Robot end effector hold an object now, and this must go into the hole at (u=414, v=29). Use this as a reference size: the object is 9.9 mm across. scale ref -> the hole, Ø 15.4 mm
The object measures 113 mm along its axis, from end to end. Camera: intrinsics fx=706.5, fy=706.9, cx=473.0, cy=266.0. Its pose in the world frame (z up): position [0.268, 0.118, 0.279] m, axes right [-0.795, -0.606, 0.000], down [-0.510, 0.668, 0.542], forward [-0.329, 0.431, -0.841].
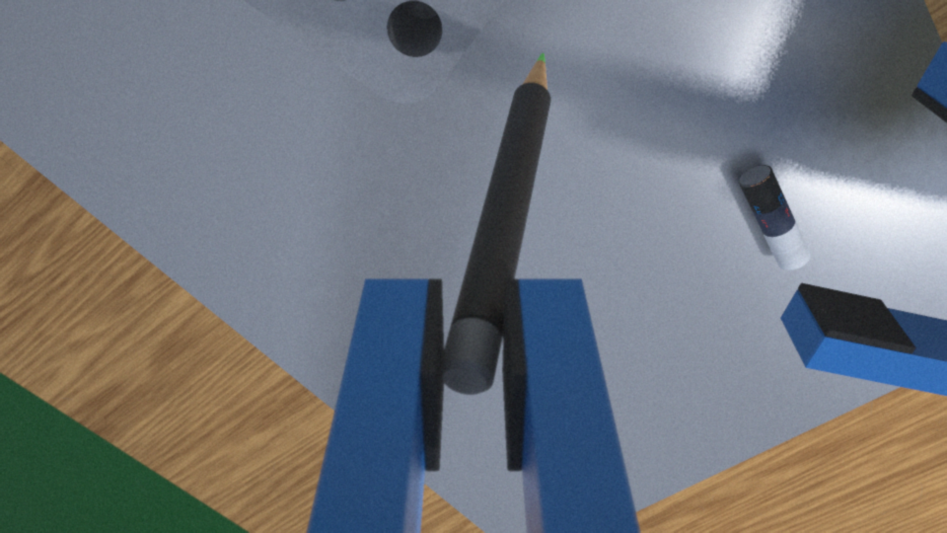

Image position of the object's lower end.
(542, 54)
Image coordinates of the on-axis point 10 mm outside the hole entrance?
(412, 39)
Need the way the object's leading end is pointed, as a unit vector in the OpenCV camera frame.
[0.19, -0.71, 0.68]
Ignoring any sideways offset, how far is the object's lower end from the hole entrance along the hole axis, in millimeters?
Hard to tell from nearly end-on: roughly 0 to 16 mm. A look from the side would help.
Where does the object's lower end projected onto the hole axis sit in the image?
(414, 29)
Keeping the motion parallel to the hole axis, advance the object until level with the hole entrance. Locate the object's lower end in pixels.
(542, 54)
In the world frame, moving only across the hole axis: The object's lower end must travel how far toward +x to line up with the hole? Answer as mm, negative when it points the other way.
32.7
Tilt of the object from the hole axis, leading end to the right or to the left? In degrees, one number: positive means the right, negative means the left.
11
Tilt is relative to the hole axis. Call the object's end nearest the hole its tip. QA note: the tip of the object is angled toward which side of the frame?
Right
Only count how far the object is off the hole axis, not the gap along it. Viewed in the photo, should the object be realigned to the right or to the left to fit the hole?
Left
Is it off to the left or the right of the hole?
right
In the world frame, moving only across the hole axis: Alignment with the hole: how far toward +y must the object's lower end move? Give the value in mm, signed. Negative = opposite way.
16.3
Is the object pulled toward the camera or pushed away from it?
pushed
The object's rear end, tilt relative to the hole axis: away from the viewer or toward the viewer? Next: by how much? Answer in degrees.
Away, 13°
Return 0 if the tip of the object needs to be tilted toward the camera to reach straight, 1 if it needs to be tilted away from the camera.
1
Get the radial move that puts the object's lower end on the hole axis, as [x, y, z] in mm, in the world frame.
[32.7, 16.3, 0.0]
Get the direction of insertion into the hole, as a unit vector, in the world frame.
[0.00, 0.00, -1.00]
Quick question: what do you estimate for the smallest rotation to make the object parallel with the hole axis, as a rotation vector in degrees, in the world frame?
[17, -1, 0]
